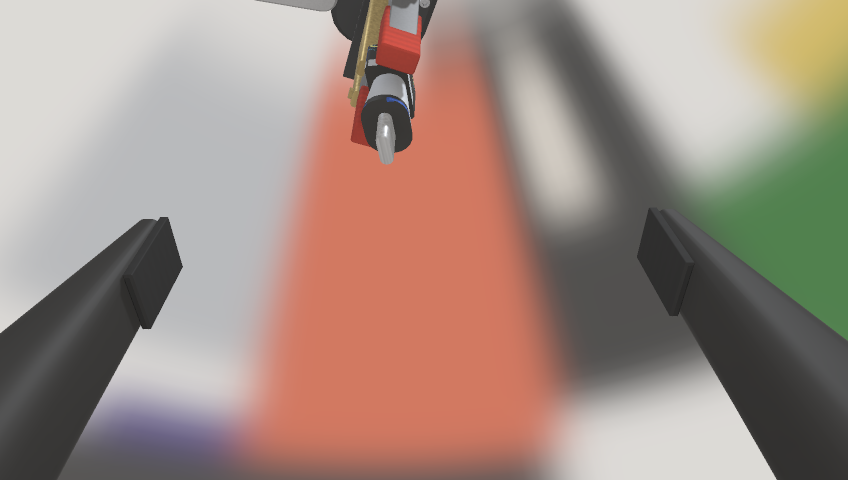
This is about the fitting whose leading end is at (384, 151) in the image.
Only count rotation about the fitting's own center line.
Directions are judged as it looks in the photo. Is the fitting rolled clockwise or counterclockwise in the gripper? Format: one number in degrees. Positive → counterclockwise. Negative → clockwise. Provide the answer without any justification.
26

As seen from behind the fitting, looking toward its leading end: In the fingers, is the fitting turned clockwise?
yes
